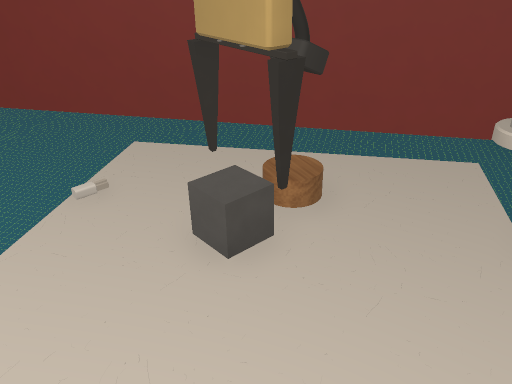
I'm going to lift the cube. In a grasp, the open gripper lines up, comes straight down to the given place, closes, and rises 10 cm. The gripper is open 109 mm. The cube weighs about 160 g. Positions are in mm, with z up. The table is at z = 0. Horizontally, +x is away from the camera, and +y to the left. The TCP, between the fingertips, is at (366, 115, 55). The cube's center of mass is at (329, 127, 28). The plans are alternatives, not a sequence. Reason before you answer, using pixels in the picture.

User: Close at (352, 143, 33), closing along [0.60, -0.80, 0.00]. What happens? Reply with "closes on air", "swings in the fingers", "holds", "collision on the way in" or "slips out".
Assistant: Open fingertips: (166, 211) and (259, 178)
Their height above the table: 33 mm
Way in: clear.
The fingers overlap it by 23 mm from their tips.
Width at the pads: 56 mm
Once gripped, the pads press on it head-on.
Weight: about 160 g
Center of mass: (231, 209), 28 mm horizontally from the middle of where it's gripped
The pads can hold that.
Answer: holds

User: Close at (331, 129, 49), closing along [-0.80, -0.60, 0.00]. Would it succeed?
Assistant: Open fingertips: (198, 169) and (264, 212)
Their height above the table: 49 mm
Way in: clear.
The fingers overlap it by 8 mm from their tips.
Width at the pads: 56 mm
Once gripped, the pads press on it head-on.
Weight: about 160 g
Center of mass: (231, 209), 1 mm horizontally from the middle of where it's gripped
The pads can hold that.
Answer: Yes.

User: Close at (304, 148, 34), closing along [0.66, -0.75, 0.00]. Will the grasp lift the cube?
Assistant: Open fingertips: (152, 241) and (252, 197)
Their height above the table: 34 mm
Way in: a finger hits the cube at (253, 174).
Answer: No
